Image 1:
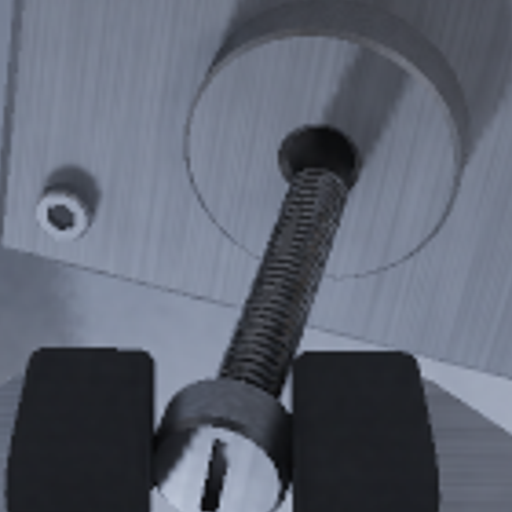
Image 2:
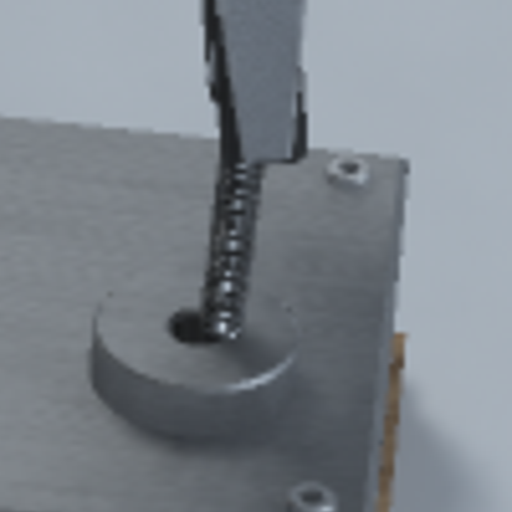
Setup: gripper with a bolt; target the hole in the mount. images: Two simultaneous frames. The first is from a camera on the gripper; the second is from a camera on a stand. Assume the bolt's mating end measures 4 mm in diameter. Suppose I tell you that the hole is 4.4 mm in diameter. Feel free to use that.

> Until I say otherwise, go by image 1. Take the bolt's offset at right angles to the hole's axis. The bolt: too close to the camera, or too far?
Too far
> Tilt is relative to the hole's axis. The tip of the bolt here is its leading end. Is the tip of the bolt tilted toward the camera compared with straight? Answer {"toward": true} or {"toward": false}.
{"toward": true}
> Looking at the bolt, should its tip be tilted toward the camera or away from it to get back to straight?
away
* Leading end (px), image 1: [318, 192]
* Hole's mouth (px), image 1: [319, 161]
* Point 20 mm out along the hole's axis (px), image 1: [256, 331]
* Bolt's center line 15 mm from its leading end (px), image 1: [271, 324]
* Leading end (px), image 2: [221, 325]
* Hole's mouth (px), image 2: [197, 327]
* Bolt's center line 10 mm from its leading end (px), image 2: [233, 228]
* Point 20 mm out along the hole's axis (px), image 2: [212, 131]
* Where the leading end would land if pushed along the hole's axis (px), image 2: [221, 327]
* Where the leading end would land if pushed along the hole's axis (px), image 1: [319, 190]
